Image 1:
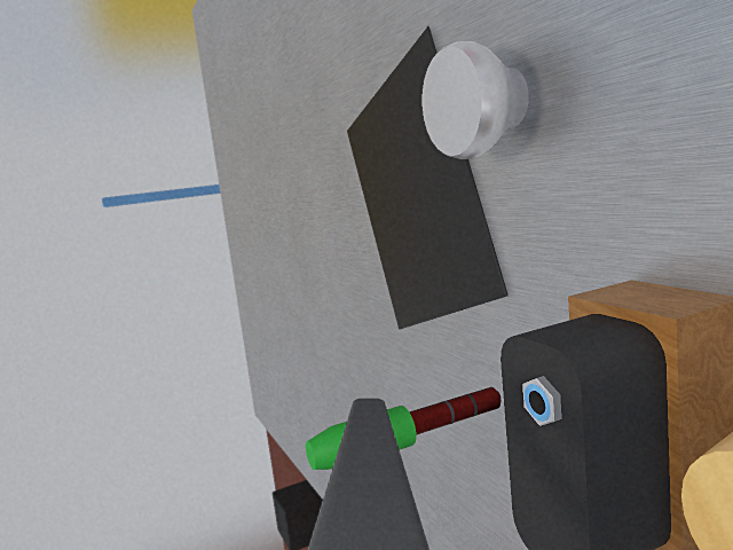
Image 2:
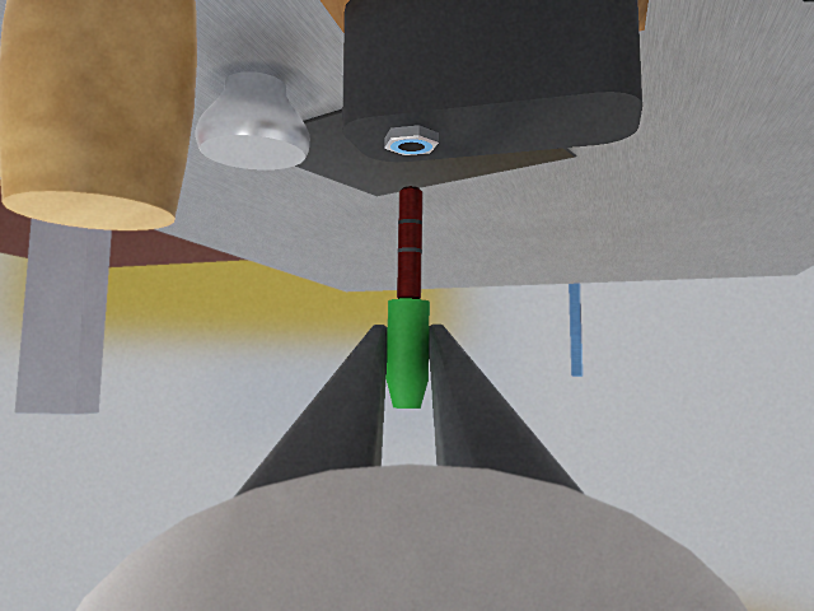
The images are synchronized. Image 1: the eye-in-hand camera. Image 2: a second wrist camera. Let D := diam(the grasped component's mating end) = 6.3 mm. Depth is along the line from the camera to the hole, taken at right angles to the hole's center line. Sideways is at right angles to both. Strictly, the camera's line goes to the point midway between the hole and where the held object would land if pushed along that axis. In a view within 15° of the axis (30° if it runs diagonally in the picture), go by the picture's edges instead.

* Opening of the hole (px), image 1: (537, 402)
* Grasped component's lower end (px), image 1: (496, 397)
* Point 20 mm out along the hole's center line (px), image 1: (479, 422)
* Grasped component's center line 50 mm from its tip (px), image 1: (336, 447)
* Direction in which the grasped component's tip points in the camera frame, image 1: [0.90, -0.15, 0.42]
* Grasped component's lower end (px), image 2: (411, 188)
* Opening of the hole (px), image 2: (411, 146)
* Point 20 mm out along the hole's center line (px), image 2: (411, 223)
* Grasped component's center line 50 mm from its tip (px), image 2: (407, 379)
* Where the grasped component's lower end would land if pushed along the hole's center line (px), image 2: (411, 156)
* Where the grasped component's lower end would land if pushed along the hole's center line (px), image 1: (520, 389)

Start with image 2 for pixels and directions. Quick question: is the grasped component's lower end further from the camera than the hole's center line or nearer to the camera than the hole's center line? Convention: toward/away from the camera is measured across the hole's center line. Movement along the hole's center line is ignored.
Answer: Further

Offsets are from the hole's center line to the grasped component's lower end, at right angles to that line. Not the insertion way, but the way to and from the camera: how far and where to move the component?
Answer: 7.0 mm closer to the camera
